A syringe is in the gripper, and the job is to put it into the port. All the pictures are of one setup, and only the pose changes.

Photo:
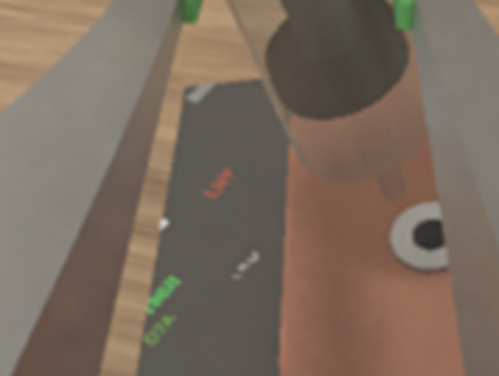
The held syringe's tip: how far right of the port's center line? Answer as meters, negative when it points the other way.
-0.0049
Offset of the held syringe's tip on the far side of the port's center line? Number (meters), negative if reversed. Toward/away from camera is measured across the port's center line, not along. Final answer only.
0.0005
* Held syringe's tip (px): (394, 190)
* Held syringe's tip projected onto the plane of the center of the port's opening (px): (401, 236)
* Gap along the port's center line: 0.0103 m

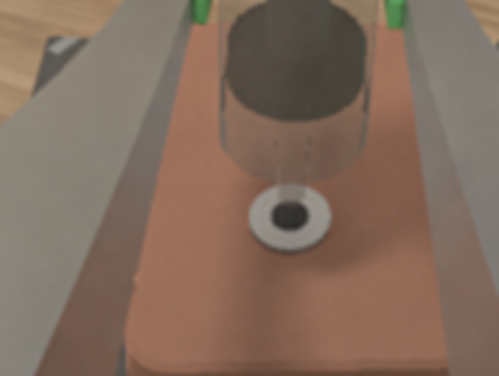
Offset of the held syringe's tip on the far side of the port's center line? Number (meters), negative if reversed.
-0.0022
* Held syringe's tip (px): (290, 196)
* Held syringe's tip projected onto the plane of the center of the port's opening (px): (289, 226)
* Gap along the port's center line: 0.0069 m
